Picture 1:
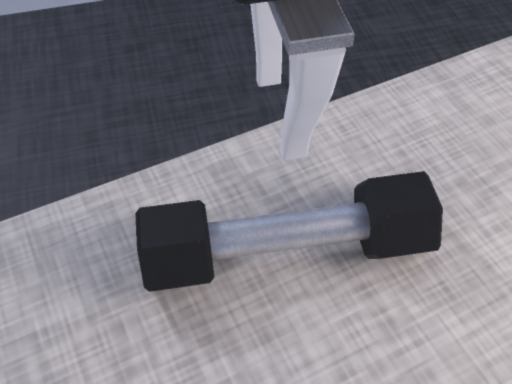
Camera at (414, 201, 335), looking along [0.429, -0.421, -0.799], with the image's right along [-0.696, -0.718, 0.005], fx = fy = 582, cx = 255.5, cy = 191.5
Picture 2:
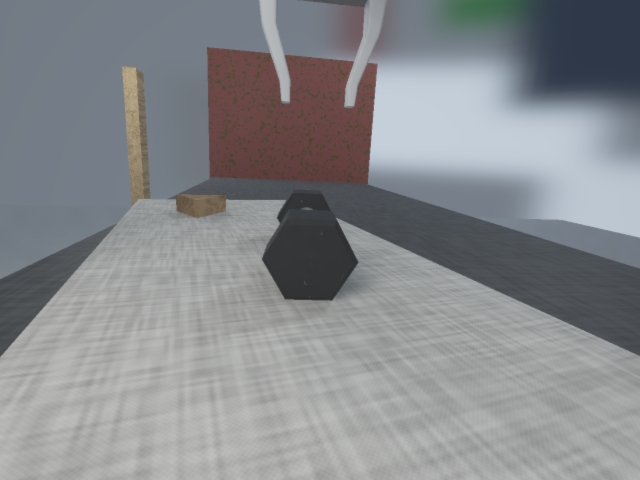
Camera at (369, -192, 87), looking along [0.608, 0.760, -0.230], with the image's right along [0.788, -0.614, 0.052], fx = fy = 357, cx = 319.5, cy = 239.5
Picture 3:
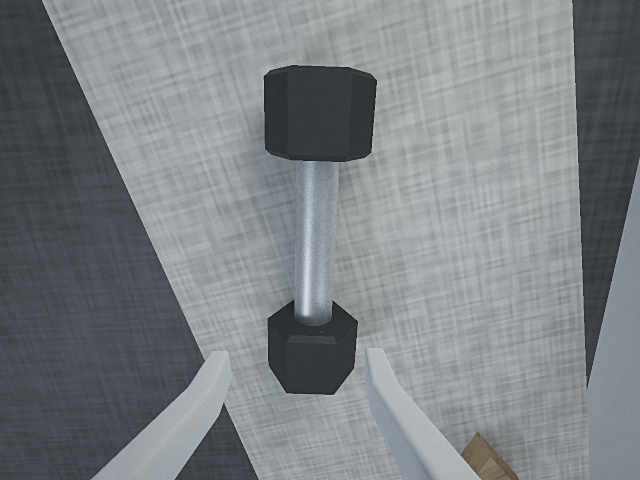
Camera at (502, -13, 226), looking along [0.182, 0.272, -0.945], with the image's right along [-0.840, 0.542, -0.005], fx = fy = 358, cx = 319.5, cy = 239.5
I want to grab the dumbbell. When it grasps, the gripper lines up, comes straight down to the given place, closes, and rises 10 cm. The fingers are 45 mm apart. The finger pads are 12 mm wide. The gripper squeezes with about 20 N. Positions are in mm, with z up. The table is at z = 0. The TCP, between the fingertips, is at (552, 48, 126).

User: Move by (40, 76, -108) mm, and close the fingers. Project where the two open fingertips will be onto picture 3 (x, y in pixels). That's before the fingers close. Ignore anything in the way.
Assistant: (288, 365) and (353, 364)

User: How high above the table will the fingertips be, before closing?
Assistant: 18 mm

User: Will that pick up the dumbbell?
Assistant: No

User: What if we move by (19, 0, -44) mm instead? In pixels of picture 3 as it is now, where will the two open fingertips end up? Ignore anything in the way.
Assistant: (221, 320) and (318, 318)

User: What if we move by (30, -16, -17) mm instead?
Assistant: (155, 342) and (271, 340)

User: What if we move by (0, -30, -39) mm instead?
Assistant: (209, 254) and (317, 252)

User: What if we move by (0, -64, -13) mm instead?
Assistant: (117, 199) and (257, 196)
